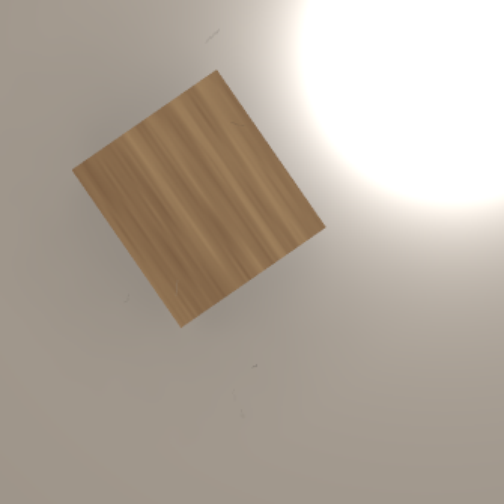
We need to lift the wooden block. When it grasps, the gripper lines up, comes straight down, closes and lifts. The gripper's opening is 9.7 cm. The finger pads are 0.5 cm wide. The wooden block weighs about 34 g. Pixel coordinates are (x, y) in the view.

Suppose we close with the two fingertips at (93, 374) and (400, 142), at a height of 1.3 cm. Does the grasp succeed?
Yes
